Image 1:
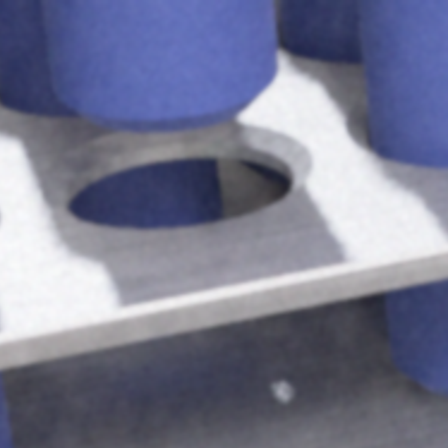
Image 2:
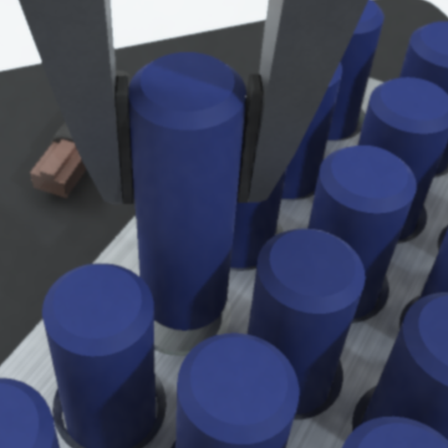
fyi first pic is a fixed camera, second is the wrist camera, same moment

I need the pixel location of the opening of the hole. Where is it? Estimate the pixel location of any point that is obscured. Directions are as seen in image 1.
[177, 173]

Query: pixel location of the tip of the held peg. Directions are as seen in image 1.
[168, 99]

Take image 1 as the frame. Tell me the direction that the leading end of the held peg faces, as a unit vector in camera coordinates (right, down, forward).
[0.02, 0.86, 0.51]

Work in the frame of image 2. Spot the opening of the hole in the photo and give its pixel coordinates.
[179, 310]

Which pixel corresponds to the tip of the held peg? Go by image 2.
[184, 298]

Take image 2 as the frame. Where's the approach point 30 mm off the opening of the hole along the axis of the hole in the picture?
[181, 222]

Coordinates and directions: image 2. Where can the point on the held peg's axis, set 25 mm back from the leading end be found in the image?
[185, 224]

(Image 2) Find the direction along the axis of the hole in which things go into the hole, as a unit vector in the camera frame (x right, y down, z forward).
[0.01, 0.70, 0.71]

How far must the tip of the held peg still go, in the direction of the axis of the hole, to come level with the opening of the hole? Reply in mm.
6.1 mm

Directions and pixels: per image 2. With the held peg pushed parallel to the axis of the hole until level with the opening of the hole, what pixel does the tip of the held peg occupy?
[183, 314]

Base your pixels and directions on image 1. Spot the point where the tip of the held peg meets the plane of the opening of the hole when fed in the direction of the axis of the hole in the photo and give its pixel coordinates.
[177, 166]

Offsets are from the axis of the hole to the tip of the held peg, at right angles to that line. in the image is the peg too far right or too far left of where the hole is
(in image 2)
too far right

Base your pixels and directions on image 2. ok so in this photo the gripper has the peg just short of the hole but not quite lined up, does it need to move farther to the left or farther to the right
farther to the left

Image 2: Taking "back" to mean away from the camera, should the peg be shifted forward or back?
back

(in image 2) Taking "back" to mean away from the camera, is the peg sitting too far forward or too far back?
too far forward

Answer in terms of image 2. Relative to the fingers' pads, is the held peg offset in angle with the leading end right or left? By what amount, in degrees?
1 degree right

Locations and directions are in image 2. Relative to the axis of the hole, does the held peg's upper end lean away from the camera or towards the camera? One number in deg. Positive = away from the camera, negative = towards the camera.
-1

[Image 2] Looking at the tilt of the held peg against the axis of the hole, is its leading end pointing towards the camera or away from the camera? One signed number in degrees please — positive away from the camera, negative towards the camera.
1
